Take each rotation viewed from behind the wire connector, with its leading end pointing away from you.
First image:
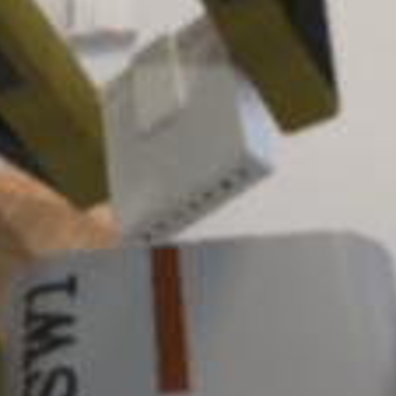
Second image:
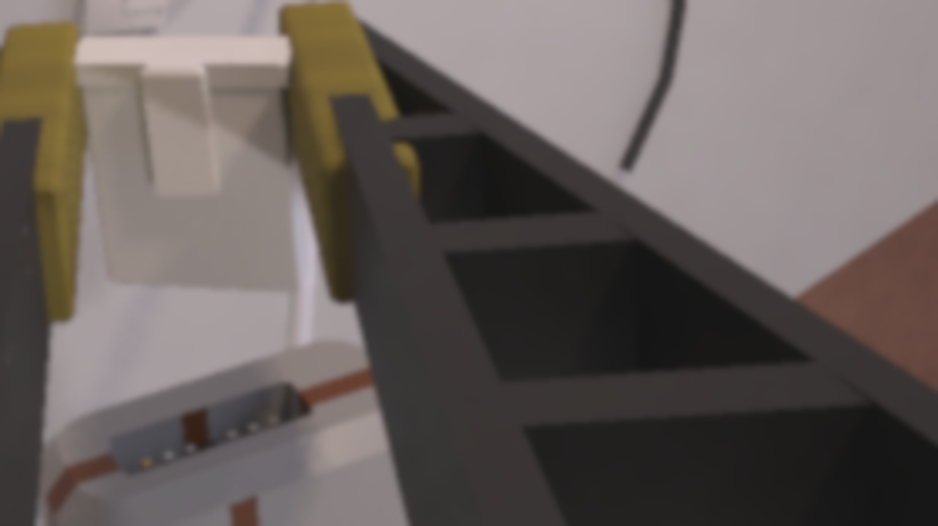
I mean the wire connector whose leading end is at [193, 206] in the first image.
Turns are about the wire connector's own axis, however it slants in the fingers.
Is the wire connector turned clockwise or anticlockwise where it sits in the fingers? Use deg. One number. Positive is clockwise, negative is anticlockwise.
+15
